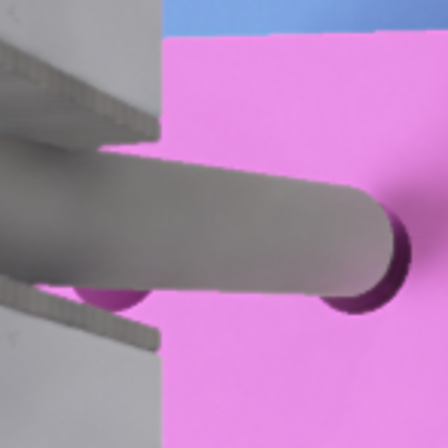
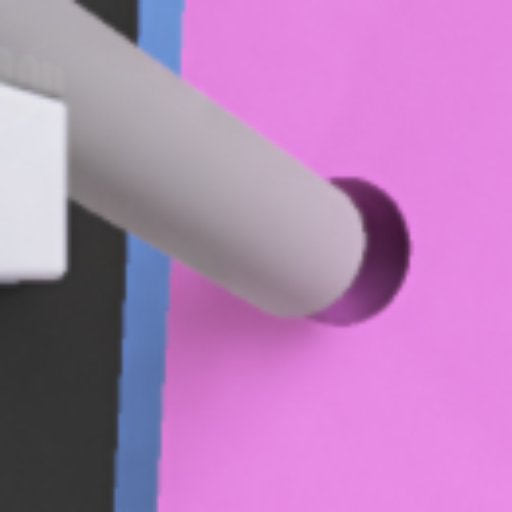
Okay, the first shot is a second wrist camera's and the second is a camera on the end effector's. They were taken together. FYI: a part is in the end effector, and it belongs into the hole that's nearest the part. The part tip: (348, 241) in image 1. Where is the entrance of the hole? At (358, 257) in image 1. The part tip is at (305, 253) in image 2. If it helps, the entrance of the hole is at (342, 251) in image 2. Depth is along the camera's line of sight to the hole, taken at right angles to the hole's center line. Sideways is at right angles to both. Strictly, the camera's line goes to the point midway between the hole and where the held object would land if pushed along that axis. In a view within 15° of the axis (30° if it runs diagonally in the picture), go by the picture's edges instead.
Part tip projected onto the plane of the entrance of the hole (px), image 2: (330, 259)
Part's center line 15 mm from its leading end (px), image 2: (186, 177)
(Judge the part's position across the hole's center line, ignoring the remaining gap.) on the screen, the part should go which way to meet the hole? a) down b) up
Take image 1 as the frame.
a
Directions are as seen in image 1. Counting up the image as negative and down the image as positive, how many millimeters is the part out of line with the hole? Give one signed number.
-0.8 mm
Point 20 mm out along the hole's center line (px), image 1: (233, 199)
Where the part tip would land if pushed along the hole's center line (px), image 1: (367, 250)
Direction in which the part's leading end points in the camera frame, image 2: [0.25, 0.18, 0.95]
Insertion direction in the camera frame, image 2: [0.26, 0.00, 0.97]
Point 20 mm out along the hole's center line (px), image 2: (183, 209)
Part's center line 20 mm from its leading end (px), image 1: (221, 230)
